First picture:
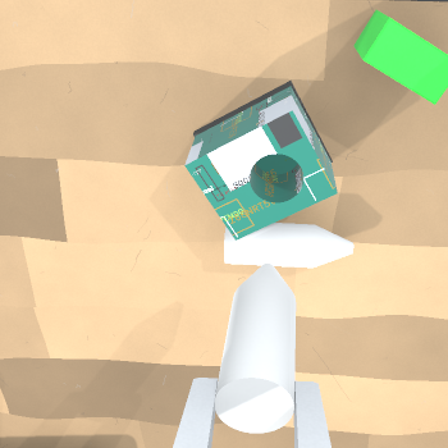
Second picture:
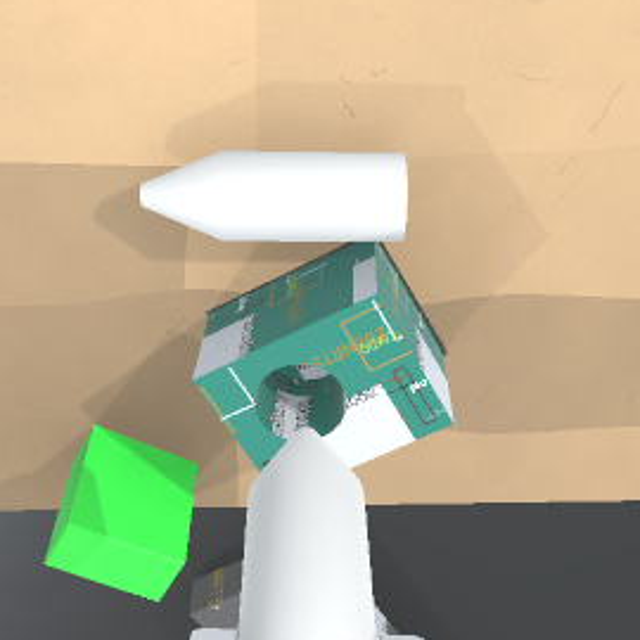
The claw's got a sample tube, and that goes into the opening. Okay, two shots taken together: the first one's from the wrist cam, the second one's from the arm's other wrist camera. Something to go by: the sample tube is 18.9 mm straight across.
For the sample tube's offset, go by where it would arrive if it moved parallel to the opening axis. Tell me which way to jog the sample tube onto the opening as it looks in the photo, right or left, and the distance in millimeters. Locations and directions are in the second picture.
Left, 1.5 millimeters

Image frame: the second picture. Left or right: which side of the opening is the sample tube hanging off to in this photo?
right

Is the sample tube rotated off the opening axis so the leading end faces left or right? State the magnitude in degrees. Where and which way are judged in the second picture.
Left, 2.4 degrees

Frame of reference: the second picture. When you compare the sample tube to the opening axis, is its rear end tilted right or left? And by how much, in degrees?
Right, 2.4 degrees

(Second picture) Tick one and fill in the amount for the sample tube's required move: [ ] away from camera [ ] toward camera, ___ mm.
Away from camera, 16.3 mm

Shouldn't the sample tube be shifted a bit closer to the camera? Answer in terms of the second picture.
No
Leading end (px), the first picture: (267, 269)
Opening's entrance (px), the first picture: (276, 178)
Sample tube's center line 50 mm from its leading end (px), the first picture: (255, 389)
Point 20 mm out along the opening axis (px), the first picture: (276, 205)
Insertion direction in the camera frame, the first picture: [-0.01, -0.48, 0.88]
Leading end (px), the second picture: (306, 438)
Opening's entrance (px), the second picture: (300, 403)
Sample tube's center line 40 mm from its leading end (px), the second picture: (306, 607)
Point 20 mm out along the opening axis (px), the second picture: (296, 460)
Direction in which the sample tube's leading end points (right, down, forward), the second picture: [-0.05, -0.48, 0.87]
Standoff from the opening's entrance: 34.4 mm
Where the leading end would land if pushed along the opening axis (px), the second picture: (312, 339)
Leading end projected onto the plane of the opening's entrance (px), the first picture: (269, 216)
